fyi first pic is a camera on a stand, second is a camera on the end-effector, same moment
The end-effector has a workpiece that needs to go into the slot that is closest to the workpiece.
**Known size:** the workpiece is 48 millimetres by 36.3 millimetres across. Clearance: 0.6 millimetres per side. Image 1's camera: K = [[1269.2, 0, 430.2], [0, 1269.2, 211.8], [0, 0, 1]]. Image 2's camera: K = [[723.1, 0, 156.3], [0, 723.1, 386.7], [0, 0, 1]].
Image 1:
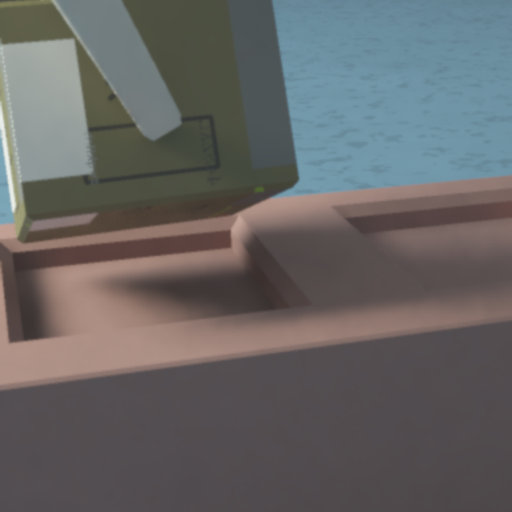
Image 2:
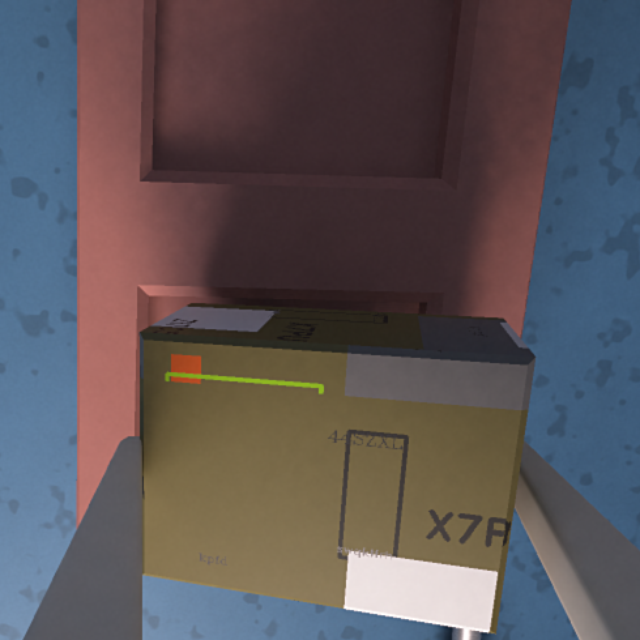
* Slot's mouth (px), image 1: (141, 269)
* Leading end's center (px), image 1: (146, 218)
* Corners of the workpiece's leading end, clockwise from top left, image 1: (33, 221), (293, 187), (231, 215), (23, 243)
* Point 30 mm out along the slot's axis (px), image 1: (127, 79)
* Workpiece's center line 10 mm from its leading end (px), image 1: (137, 152)
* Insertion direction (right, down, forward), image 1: [0.01, 0.97, 0.26]
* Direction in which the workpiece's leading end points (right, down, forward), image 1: [0.15, 0.99, -0.04]
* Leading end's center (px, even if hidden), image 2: (331, 417)
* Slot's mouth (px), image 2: (283, 405)
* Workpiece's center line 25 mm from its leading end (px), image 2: (315, 471)
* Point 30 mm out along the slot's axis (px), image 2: (324, 461)
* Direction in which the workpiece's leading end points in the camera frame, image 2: [0.30, -0.25, 0.92]
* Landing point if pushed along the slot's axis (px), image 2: (317, 402)
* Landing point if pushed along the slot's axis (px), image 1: (151, 279)
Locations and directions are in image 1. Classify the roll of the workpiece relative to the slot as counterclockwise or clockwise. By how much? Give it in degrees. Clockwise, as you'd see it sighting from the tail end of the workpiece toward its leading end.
Counterclockwise, 1°
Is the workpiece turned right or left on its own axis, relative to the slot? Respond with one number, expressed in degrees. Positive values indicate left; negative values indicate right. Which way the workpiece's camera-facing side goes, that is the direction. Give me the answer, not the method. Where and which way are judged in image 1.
-1
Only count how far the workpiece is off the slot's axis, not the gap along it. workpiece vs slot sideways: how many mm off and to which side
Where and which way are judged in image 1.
1.3 mm, right
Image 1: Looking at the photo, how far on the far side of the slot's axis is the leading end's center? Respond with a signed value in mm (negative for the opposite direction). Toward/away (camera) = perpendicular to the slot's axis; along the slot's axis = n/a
-5.9
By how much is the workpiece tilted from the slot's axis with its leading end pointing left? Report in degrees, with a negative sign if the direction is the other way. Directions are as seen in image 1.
-4
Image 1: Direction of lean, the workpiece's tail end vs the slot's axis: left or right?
Left
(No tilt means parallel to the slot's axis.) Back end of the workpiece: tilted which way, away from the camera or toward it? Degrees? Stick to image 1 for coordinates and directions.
Away from the camera, 18°
